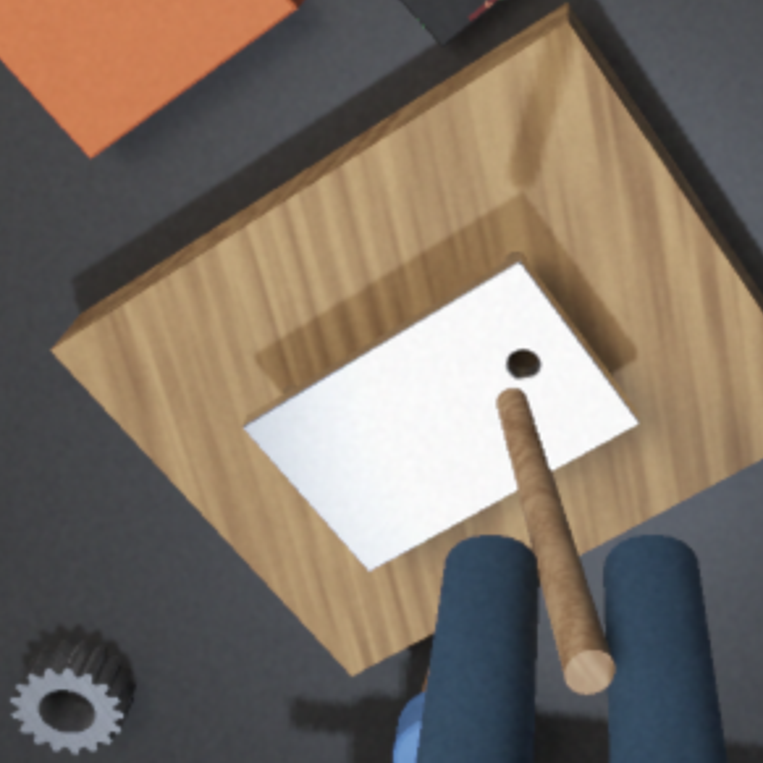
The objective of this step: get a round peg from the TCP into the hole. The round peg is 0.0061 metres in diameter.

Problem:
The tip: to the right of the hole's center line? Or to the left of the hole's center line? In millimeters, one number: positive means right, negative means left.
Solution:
-1.6
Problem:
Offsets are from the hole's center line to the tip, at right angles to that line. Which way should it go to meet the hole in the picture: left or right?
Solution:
Right
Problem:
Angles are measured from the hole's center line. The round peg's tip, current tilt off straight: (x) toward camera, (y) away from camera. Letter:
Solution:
y
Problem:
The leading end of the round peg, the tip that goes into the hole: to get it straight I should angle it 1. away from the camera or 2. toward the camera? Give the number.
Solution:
2
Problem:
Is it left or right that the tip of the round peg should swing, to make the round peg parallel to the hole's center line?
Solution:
Right
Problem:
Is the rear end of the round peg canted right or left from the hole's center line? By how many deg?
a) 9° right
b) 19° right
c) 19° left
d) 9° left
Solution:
a
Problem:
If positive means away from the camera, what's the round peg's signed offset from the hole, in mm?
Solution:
-9.6 mm
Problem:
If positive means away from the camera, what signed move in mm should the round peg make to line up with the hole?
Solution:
+9.6 mm
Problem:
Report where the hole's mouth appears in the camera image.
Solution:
(523, 364)
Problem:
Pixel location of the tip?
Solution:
(511, 402)
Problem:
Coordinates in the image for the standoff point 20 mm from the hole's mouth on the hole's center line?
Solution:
(519, 419)
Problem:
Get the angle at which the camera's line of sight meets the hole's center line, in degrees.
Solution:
31
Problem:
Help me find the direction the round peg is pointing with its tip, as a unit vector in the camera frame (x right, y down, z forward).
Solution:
[-0.17, -0.24, 0.96]
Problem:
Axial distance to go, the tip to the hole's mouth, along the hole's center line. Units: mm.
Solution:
29.1 mm
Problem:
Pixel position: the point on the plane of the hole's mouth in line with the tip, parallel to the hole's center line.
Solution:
(518, 323)
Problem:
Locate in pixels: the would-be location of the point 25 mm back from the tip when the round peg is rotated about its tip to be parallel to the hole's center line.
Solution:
(504, 488)
